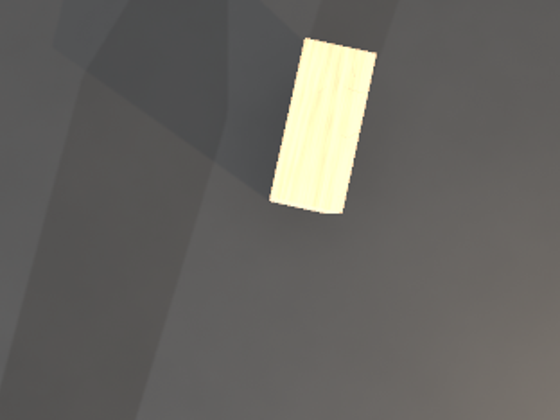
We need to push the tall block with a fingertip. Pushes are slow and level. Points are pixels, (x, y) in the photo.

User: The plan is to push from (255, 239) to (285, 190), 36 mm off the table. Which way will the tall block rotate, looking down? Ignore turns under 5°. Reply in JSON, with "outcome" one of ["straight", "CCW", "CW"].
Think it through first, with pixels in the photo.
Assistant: In the photo, it goes mostly up.
The center of mass is at (317, 135). Projected to the push's height, it's at (314, 139).
The push's line passes through the center of mass.
Pushing up, through the center of mass, slides it with almost no turn.
Answer: {"outcome": "straight"}
